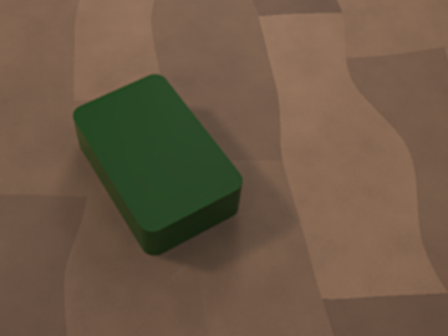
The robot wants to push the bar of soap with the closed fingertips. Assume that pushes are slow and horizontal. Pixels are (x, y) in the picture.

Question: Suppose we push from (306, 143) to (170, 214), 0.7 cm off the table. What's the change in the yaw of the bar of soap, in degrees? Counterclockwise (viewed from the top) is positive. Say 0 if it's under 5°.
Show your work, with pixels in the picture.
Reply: In the picture, it goes mostly left.
The center of mass is at (154, 159). Projected to the push's height, it's at (154, 166).
The push's line passes below the center of mass.
Pushing left, below the center of mass, turns it clockwise.
Answer: -39
